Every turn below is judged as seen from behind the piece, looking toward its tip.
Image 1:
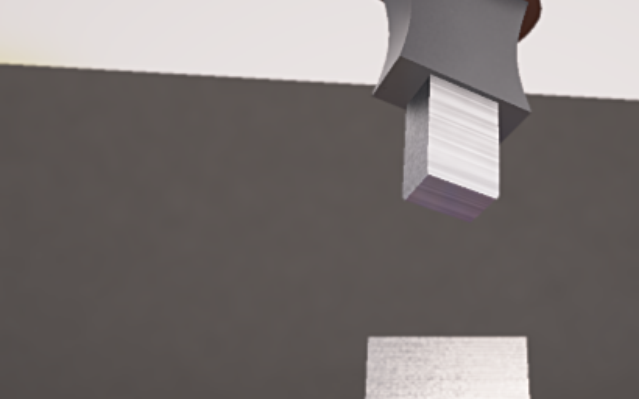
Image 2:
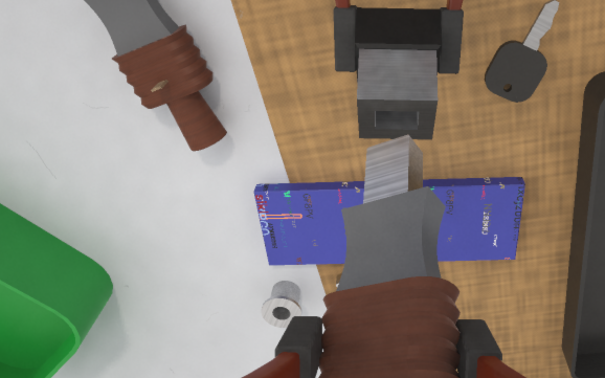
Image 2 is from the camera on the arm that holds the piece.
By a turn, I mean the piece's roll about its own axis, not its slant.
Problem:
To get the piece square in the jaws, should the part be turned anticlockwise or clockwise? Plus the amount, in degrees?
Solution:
29.5° clockwise
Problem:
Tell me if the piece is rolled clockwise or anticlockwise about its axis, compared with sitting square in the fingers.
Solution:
Anticlockwise
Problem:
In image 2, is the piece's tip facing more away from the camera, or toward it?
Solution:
Away
